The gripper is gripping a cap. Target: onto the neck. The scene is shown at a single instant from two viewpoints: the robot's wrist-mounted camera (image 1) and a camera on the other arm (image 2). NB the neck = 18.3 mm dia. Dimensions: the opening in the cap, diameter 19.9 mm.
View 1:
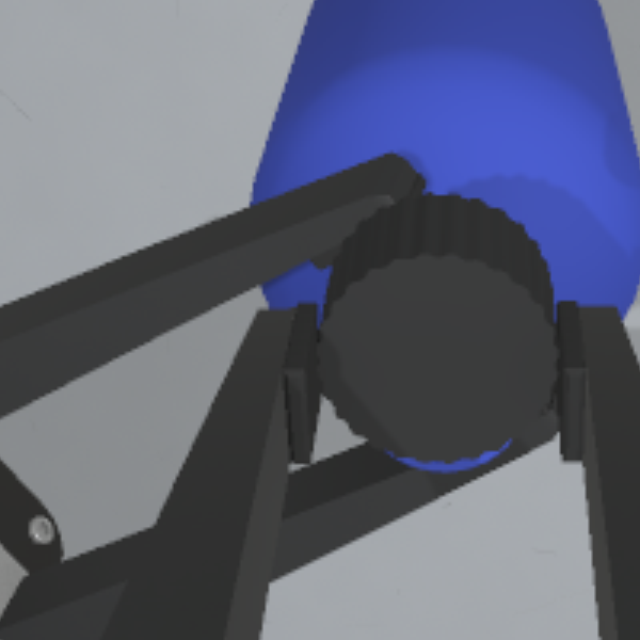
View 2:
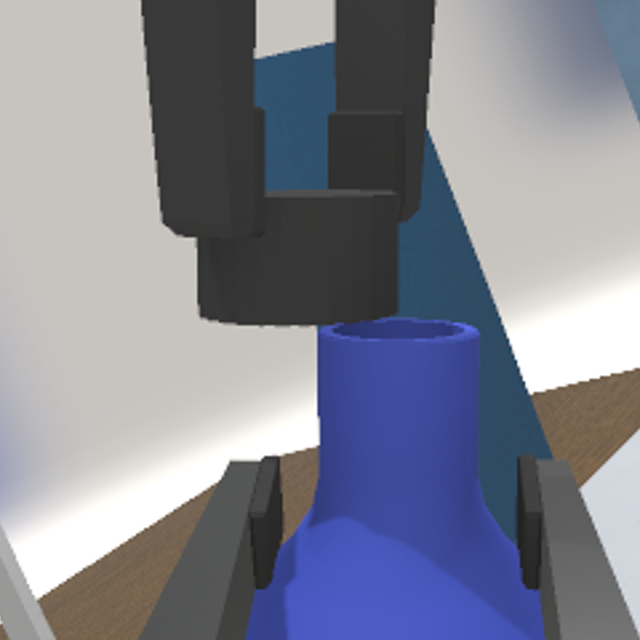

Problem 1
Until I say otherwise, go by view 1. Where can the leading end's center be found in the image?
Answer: [440, 295]

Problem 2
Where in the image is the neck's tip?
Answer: [442, 406]

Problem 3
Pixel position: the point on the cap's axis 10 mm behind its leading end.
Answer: [438, 342]

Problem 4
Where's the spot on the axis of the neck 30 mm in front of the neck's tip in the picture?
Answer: [436, 574]

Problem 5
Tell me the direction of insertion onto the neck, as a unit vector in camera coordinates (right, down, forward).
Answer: [0.01, -0.50, 0.87]

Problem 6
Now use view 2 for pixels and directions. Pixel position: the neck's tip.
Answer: [398, 329]

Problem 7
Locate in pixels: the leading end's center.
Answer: [298, 312]

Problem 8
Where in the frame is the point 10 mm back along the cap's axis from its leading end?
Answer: [297, 228]

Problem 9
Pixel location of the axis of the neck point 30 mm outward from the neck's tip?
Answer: [398, 61]

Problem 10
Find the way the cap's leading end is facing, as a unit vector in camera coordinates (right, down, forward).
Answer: [-0.01, 0.97, 0.26]

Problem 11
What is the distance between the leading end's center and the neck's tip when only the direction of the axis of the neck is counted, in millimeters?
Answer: 0.9 mm

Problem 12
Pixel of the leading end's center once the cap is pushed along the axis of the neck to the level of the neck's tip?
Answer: [298, 320]

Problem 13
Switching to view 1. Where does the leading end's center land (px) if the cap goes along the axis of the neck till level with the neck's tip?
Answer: [440, 291]

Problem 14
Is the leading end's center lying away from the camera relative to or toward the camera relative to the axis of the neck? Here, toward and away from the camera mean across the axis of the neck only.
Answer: toward

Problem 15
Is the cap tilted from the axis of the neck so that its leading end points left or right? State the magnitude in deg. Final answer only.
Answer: 0°

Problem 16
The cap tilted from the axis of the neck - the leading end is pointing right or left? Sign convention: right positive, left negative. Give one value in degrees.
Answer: 0
